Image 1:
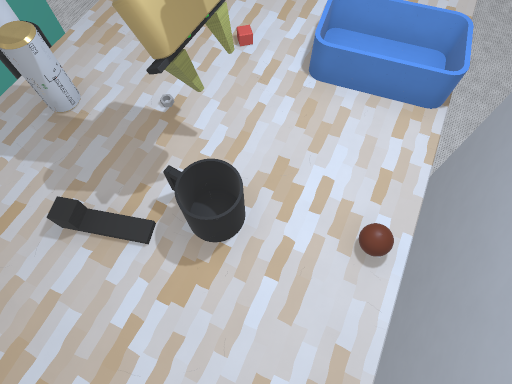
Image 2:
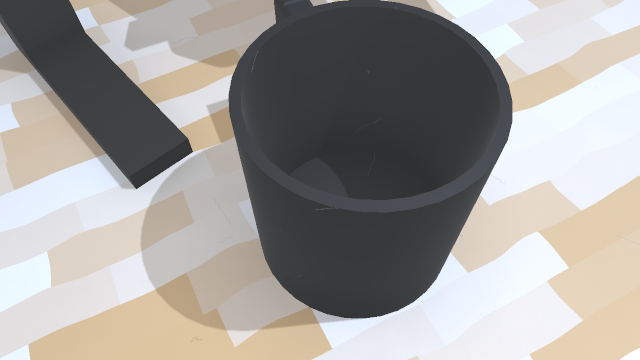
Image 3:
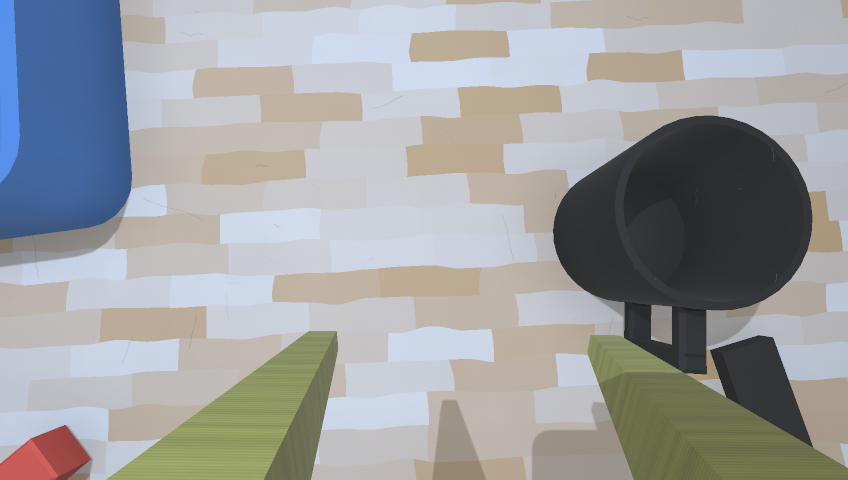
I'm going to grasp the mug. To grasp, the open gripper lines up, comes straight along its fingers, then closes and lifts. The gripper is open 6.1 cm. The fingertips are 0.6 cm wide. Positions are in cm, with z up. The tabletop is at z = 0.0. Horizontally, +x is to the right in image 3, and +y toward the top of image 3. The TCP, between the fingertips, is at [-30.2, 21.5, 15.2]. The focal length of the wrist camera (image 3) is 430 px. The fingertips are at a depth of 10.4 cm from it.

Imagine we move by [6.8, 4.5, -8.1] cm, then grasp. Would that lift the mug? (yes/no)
yes

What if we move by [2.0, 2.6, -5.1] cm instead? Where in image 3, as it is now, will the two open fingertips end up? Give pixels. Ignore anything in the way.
[422, 250] and [588, 252]

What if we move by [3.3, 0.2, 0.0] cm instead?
[473, 330] and [723, 334]

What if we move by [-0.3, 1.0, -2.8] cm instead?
[345, 294] and [542, 297]

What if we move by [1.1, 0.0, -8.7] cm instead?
[401, 314] and [538, 316]

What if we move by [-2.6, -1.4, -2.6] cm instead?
[266, 374] and [470, 377]

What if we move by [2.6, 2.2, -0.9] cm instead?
[443, 251] and [669, 254]

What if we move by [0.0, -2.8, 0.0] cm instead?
[335, 460] and [593, 463]

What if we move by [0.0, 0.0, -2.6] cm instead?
[354, 328] and [555, 331]
